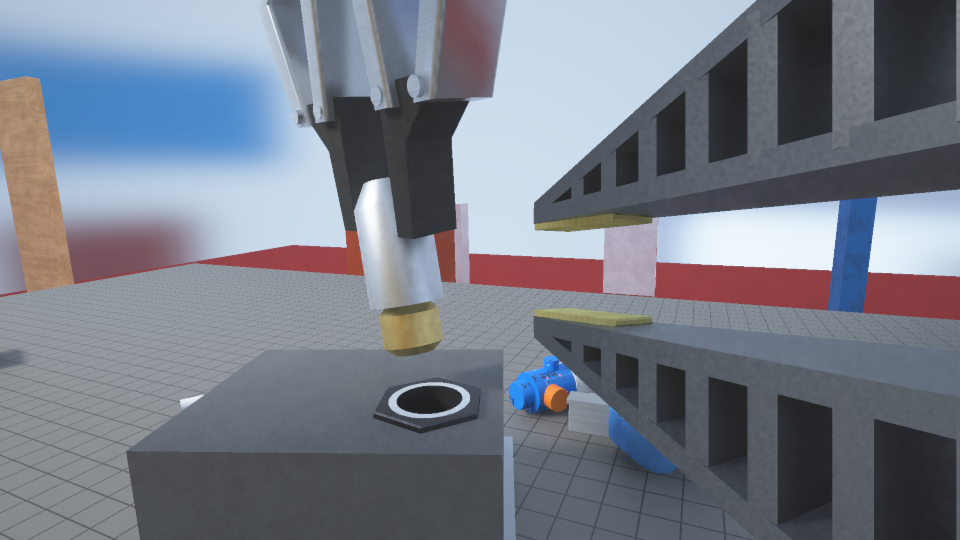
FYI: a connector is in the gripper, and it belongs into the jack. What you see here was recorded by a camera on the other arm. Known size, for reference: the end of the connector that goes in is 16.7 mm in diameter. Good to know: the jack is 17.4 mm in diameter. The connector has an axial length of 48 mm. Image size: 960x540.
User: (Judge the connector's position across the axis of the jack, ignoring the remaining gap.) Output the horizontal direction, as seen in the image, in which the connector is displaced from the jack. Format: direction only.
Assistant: left

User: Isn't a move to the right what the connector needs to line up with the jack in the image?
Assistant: Yes

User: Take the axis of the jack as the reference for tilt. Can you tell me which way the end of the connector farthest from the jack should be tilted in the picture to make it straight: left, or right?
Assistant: Right

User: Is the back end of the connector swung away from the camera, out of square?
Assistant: Yes

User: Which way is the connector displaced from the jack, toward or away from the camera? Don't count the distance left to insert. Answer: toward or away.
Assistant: away
